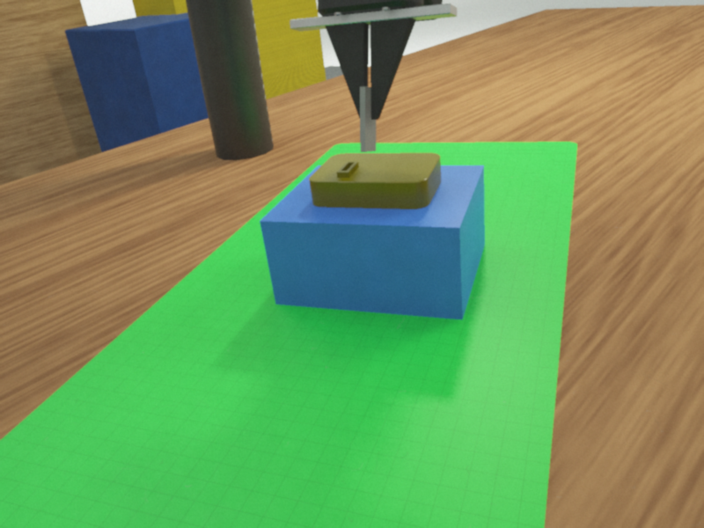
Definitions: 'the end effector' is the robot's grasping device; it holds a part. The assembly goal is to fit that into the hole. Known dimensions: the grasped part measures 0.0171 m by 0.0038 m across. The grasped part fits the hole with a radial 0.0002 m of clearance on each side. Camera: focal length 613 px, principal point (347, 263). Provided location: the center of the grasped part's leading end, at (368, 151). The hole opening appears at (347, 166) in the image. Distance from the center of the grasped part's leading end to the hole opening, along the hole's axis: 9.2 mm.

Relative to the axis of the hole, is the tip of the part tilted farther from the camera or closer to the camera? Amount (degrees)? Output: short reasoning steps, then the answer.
If it were straight, the part would be seen about 73° from end-on
It's seen about 88° from end-on
Its upper end leans 88 - 73 = 15° farther from the camera, so its tip points closer to the camera
Answer: 15° closer
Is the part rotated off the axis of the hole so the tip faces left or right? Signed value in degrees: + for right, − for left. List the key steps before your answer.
Tip at (368, 151)
30 mm back along its center line: (368, 106)
If it were straight, that would be at (363, 107)
The difference has a component of 4.7 px right
At about 1.5 px/mm, that's 4.7 / 1.5 = 3.1 mm
Its upper end leans asin(3.1 / 30) = 6° that way, so its tip points left
Answer: -6
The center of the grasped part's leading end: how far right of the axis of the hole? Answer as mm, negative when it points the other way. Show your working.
Tip at (368, 151), hole at (347, 166)
Gap along the axis ≈ 9.2 mm
Pushed straight in, it lands at (369, 164)
Its miss has a component of 21.9 px right
Scale that way ≈ 1.44 px/mm
Offset = 21.9 / 1.44 = 15.2 mm
Answer: +15.2
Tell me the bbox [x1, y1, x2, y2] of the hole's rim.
[340, 162, 354, 170]
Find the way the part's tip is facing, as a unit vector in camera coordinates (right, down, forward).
[0.01, 0.98, 0.21]
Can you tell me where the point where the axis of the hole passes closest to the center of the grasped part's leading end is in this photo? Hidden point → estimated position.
(346, 153)
